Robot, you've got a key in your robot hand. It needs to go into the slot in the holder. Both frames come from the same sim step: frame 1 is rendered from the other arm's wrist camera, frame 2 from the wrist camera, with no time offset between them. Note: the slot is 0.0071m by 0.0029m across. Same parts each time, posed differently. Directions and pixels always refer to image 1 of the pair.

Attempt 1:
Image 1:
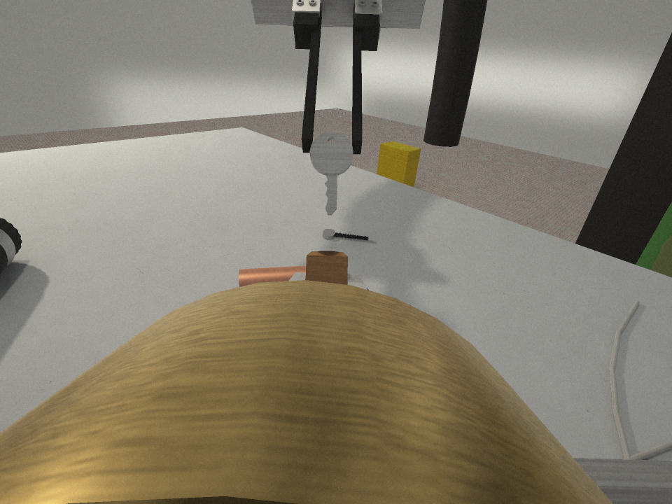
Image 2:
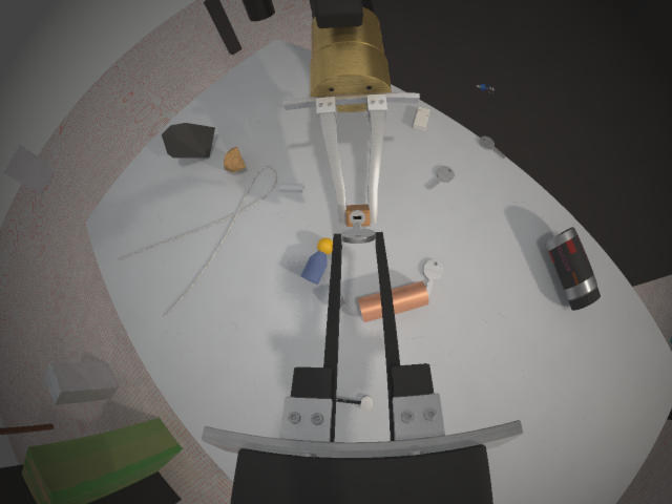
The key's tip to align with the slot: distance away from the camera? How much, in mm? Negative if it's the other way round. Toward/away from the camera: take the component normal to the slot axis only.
0.0

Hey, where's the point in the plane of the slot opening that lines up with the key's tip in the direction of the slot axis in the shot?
[328, 252]

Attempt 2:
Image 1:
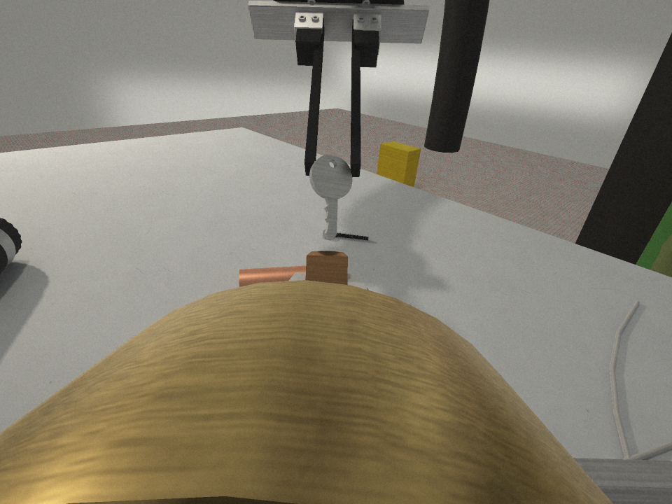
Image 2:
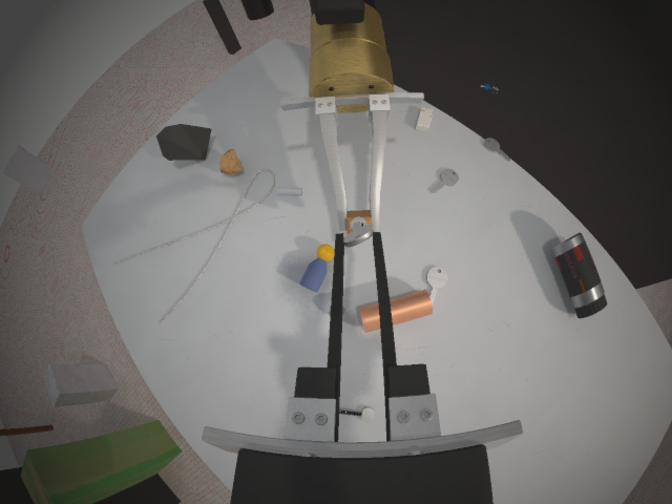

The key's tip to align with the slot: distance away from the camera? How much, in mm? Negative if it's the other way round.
2.7

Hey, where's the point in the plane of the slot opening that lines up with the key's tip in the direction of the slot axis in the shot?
[329, 251]

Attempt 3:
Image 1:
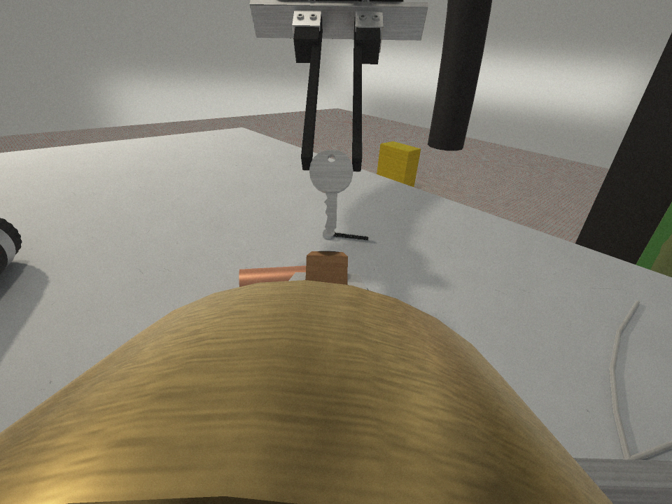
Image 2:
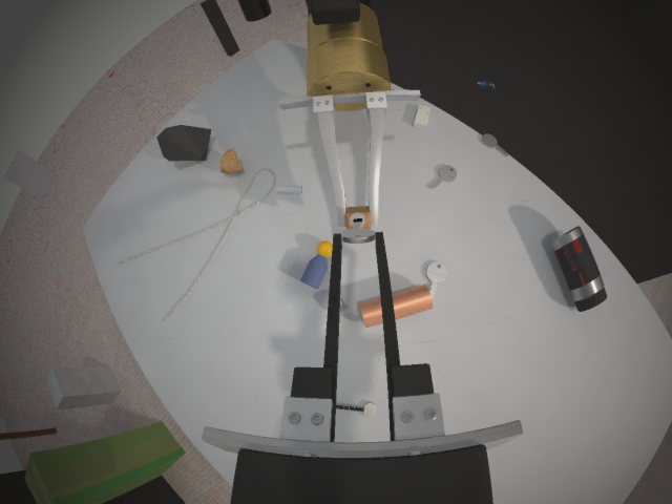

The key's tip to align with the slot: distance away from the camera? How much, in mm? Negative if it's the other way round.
0.0

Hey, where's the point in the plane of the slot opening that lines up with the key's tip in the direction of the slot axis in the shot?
[328, 252]

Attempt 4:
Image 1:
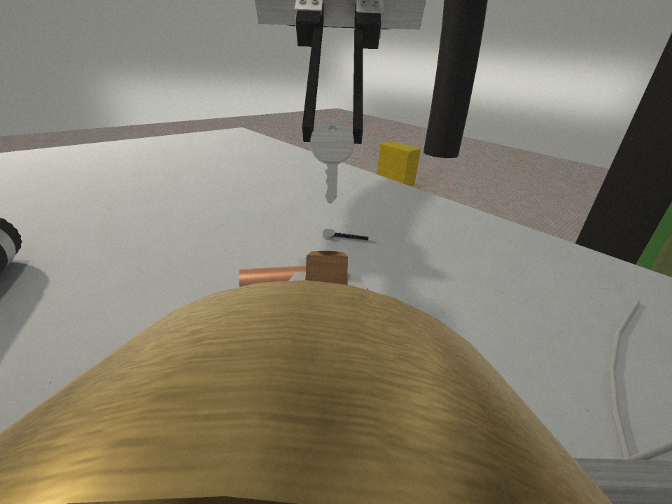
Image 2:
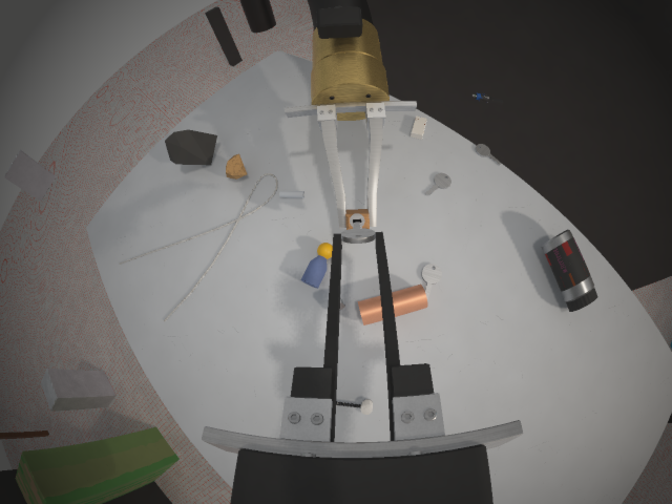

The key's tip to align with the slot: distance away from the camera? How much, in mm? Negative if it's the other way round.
2.8

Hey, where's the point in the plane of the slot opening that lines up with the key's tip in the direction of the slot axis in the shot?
[328, 251]
